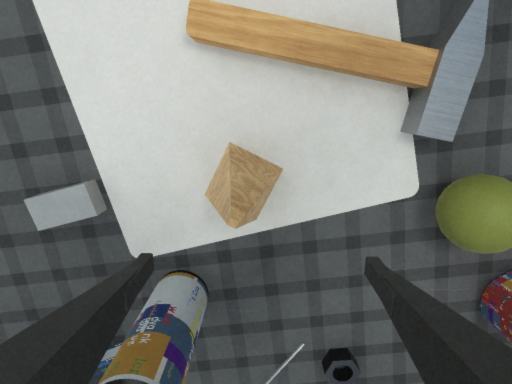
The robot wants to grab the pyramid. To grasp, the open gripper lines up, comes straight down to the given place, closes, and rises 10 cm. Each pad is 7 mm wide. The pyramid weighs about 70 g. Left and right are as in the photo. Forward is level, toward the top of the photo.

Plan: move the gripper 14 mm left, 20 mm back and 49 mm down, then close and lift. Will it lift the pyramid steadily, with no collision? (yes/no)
no

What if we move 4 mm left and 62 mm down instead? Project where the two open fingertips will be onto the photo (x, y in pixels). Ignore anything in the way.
(178, 219) and (329, 221)

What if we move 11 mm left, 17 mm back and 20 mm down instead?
(148, 272) and (331, 275)
